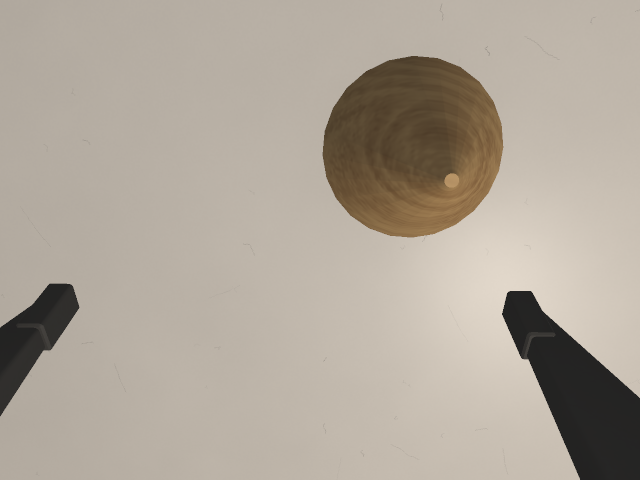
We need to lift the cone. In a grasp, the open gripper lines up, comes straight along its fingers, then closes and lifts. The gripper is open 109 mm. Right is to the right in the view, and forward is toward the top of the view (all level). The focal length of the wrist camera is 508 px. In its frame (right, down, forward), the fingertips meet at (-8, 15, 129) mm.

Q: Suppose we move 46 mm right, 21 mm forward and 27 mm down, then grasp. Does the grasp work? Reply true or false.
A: false

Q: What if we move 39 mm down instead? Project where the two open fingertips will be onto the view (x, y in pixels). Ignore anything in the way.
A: (134, 249) and (464, 254)

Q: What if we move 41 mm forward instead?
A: (53, 133) and (522, 138)

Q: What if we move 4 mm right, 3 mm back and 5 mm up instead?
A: (84, 314) and (525, 322)

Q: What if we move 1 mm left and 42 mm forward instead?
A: (48, 127) and (518, 132)
